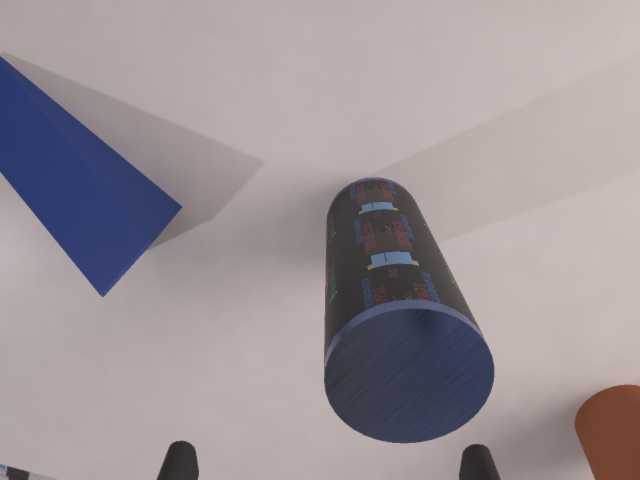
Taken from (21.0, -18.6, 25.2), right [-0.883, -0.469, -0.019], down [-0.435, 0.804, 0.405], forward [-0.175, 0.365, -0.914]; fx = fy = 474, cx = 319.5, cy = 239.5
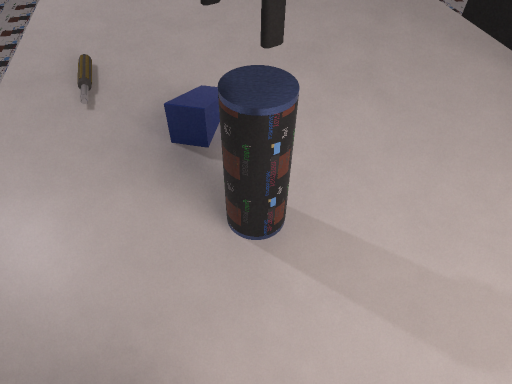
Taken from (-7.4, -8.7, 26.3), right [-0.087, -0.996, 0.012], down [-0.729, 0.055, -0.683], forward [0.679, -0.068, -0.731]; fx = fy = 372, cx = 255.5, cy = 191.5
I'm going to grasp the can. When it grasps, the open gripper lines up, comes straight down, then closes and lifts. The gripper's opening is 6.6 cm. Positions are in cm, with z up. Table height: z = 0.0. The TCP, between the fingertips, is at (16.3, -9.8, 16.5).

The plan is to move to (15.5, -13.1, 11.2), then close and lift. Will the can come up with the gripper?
No
